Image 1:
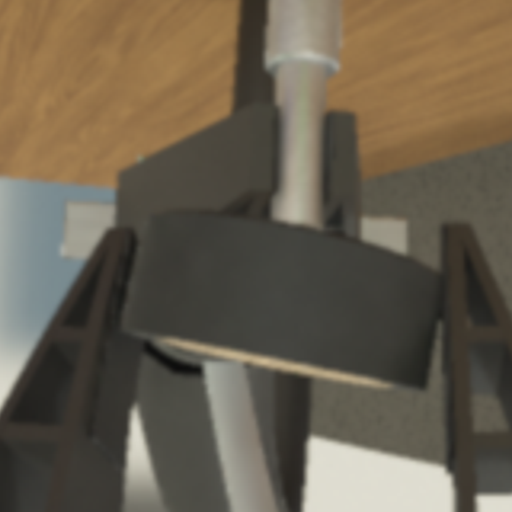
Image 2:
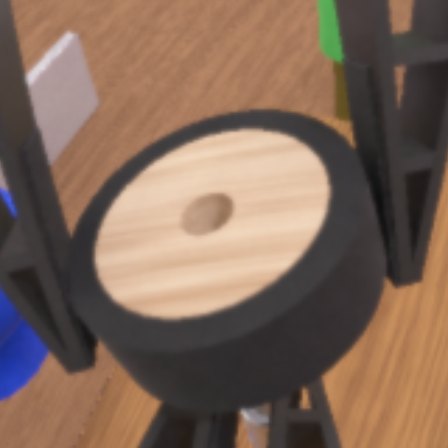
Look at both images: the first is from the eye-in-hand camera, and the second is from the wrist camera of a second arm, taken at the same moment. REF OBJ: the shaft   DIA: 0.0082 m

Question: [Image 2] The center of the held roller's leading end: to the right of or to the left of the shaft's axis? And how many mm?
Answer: left, 0.1 mm
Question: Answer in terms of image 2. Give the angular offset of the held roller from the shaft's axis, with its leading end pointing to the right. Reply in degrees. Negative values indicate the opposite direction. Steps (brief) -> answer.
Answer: Leading end at (244, 286)
10 mm back along its center line: (223, 246)
If it were straight, that would be at (235, 244)
The difference has a component of 12.2 px to the left
At about 6.48 px/mm, that's 12.2 / 6.48 = 1.9 mm
Its rear end leans asin(1.9 / 10) = 11° that way, so its leading end points to the right
=> 11
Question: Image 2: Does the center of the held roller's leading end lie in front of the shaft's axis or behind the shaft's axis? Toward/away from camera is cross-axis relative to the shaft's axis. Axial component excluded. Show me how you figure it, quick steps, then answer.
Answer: Image 2: leading end at (244, 286), shaft at (251, 316)
Image 1: leading end at (295, 253), shaft at (297, 227)
Let g be the gap along the axis, d the offset away from image 2's camera, and s the offset to the right in image 2
s ≈ -0.1 mm
In image 2 it looks 5.1 mm out along the axis: 0.61 g + 0.79 d = 5.1
In image 1 it looks 3.9 mm out along the axis: 0.98 g - 0.19 d - 0.02 s = 3.9
Solving: g = 4.5 mm, d = 2.9 mm
=> behind
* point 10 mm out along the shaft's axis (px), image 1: (296, 290)
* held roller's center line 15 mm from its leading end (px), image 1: (275, 348)
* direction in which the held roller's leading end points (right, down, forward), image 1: [0.16, -0.96, 0.22]
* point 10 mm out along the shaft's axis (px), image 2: (243, 277)
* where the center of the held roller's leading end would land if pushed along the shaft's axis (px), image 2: (248, 303)
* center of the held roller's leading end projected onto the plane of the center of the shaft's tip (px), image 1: (295, 224)
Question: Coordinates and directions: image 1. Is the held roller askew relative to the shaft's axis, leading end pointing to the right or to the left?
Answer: right
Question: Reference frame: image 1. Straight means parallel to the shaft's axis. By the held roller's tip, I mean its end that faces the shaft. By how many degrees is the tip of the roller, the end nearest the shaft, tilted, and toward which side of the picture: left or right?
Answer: 11° to the right
